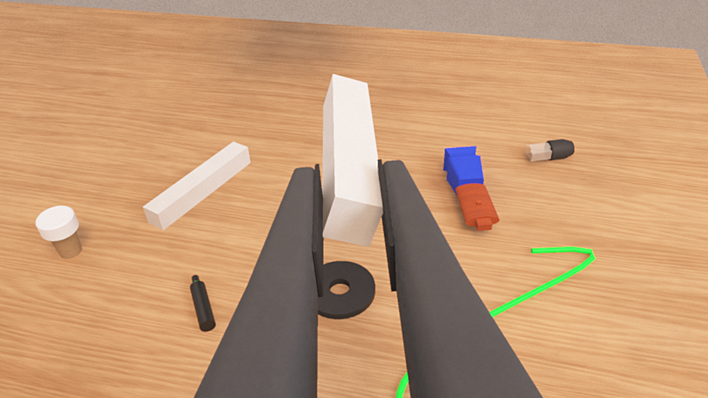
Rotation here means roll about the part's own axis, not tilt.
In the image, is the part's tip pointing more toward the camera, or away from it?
Away

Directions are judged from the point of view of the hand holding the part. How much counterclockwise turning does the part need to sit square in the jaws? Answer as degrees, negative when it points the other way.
21
